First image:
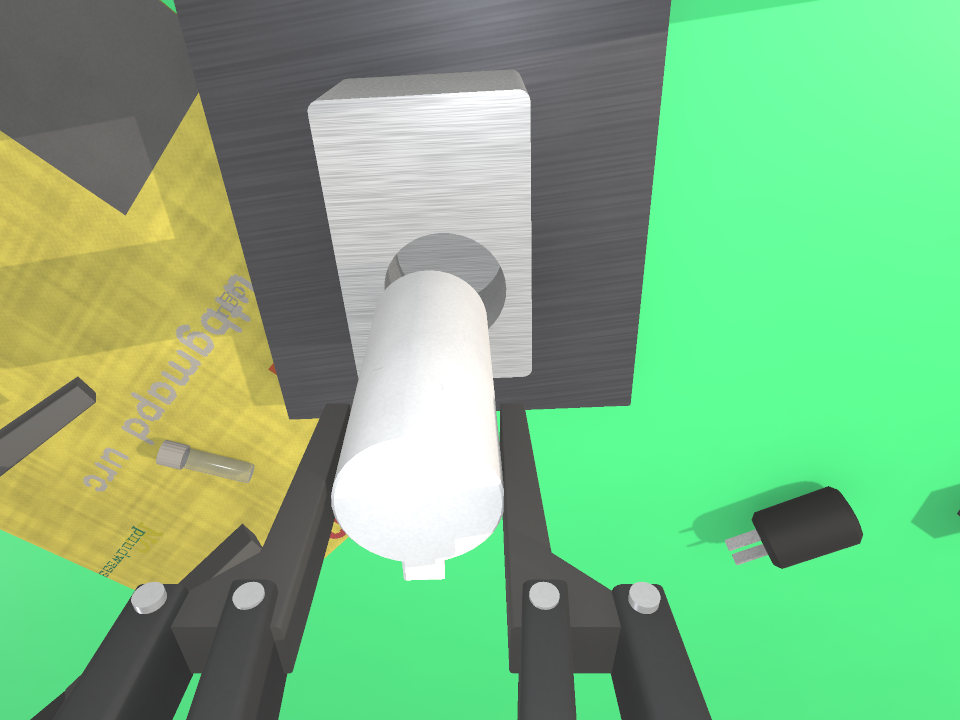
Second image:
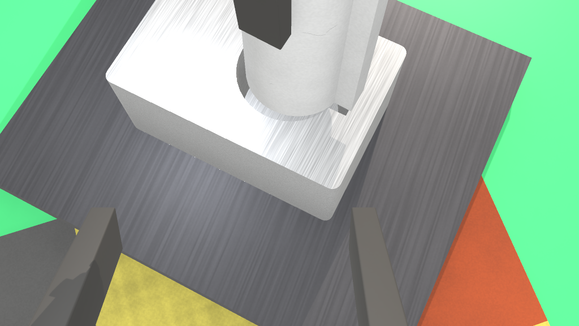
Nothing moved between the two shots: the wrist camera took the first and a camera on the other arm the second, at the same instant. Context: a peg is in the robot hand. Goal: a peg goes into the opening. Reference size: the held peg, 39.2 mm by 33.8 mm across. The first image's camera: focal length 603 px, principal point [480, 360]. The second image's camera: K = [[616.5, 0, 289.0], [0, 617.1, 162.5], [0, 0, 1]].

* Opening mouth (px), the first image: [445, 291]
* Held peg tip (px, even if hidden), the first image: [431, 321]
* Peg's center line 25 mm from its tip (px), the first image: [428, 366]
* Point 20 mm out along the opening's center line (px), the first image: [441, 321]
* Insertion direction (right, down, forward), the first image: [0.00, -0.53, 0.85]
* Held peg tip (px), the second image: [297, 70]
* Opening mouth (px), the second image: [290, 71]
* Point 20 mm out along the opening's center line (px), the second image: [290, 41]
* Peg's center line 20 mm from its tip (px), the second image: [299, 36]
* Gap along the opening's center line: 11 mm
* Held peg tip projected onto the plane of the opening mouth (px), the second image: [296, 85]
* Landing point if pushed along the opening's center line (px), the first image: [433, 304]
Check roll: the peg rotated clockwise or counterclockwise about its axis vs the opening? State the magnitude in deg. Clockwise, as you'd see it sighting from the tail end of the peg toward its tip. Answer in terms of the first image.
Clockwise, 3°
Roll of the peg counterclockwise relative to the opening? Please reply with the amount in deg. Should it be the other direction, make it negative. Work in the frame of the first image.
-3
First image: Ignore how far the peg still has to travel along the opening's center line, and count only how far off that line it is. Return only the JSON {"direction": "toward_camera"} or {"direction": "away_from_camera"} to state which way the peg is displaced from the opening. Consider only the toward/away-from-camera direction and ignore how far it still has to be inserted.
{"direction": "away_from_camera"}
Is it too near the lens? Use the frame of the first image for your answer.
No
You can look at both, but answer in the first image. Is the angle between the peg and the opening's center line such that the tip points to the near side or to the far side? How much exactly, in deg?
0°
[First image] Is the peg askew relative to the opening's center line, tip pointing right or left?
Left
